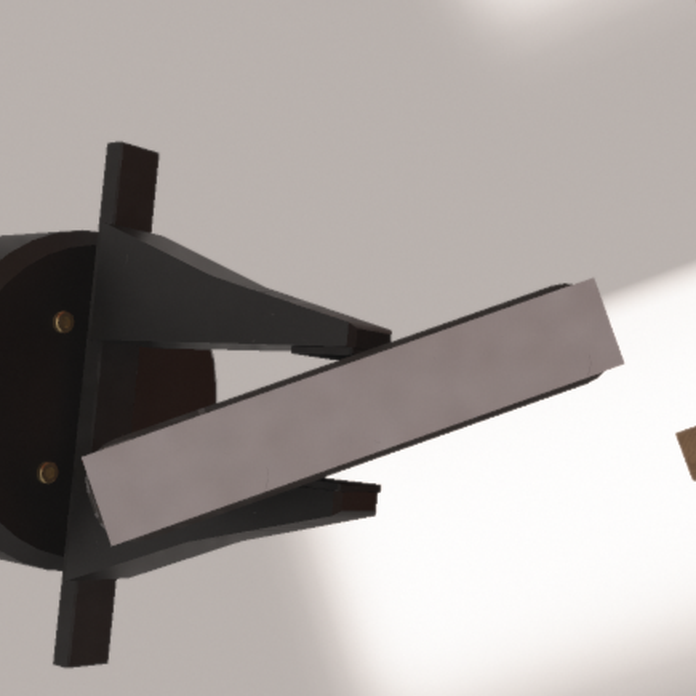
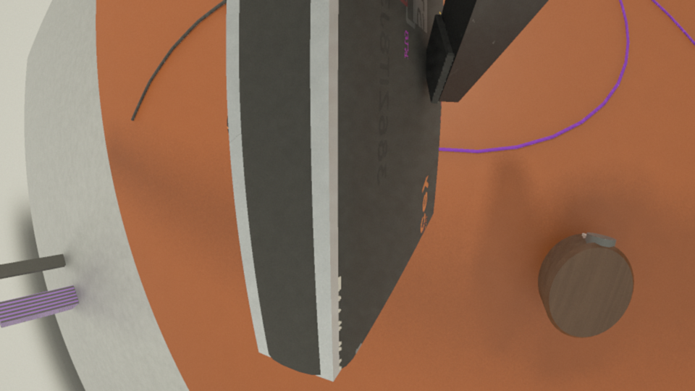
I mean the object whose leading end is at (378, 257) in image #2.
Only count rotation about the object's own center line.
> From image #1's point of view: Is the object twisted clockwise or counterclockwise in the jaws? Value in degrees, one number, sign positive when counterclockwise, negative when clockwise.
24

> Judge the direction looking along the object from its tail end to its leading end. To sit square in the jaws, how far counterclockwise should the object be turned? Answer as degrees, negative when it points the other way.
24

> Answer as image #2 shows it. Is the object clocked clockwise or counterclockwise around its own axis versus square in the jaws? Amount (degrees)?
24 deg clockwise
